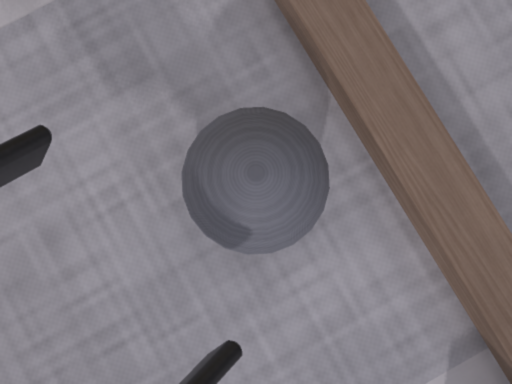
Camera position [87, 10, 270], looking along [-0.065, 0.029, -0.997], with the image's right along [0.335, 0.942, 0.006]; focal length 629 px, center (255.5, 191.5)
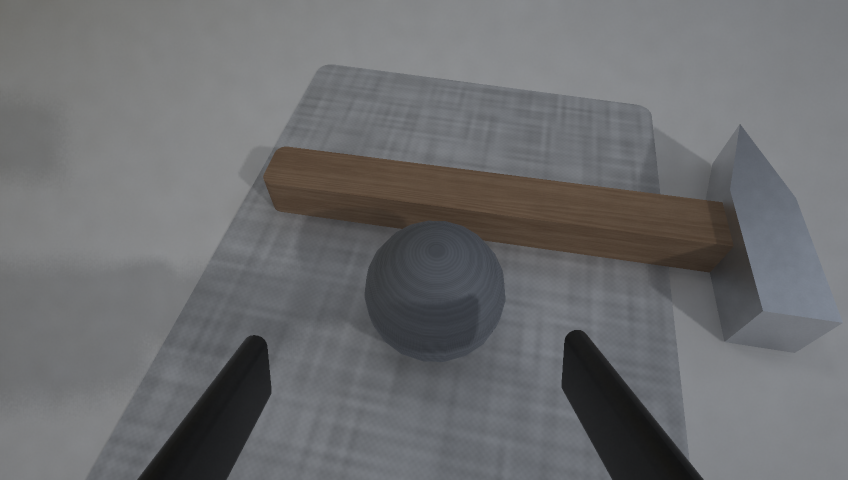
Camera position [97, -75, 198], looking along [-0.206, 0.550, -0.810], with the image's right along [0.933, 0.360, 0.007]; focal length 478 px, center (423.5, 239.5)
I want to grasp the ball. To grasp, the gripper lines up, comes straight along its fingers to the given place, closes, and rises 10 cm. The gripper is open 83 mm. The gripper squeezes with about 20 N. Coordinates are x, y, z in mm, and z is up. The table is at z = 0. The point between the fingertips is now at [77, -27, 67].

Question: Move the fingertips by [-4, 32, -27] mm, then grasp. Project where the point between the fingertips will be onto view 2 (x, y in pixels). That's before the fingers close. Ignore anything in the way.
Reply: [438, 309]

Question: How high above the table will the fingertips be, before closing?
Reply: 40 mm

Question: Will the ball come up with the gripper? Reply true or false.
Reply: false
